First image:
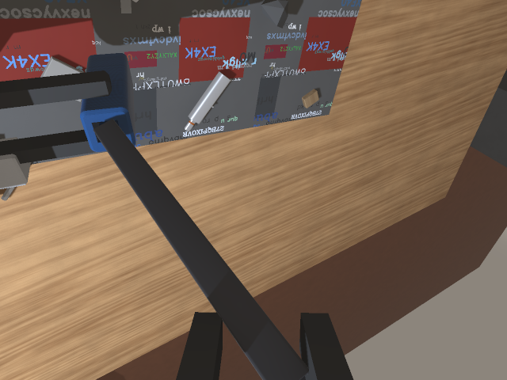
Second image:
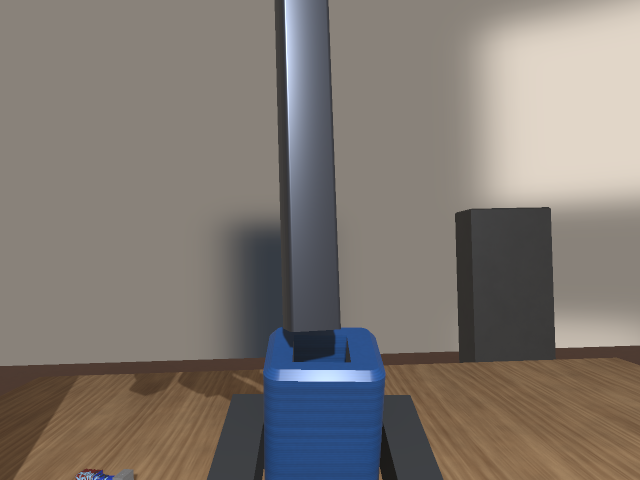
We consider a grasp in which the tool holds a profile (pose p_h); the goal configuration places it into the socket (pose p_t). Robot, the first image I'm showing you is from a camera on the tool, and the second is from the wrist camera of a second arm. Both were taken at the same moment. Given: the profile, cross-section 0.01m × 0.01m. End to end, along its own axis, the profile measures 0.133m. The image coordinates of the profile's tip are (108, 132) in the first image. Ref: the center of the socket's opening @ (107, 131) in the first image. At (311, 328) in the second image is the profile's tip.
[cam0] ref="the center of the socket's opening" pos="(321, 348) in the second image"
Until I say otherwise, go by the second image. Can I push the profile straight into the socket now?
No. Swing the profile's tail end 3.1 degrees right and 20.6 degrees toward the camera, pivoting on its tip. Twist it 13.2 degrees clockwise, as seen from its tail end. Move the profile 2.1 mm right and 0.8 mm toward the camera. Then guide it straight in.
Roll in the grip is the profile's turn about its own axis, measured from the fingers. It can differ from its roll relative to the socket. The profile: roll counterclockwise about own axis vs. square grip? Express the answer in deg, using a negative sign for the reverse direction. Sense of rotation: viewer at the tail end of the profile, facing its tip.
13.3
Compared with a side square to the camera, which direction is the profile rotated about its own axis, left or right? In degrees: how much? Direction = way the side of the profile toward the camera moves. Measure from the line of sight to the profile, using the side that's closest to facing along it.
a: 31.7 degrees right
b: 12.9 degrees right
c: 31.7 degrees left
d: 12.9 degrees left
b
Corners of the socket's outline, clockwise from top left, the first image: (91, 122), (117, 119), (122, 139), (97, 142)
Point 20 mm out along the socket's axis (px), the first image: (106, 158)
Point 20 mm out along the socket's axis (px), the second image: (323, 253)
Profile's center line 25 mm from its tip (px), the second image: (307, 206)
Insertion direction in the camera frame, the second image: [-0.02, 0.97, 0.26]
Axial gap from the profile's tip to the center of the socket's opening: 3.8 mm
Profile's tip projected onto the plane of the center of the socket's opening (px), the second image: (310, 345)
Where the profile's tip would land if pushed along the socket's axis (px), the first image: (108, 127)
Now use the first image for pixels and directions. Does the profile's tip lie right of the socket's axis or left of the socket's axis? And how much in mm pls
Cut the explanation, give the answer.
Right, 0.3 mm
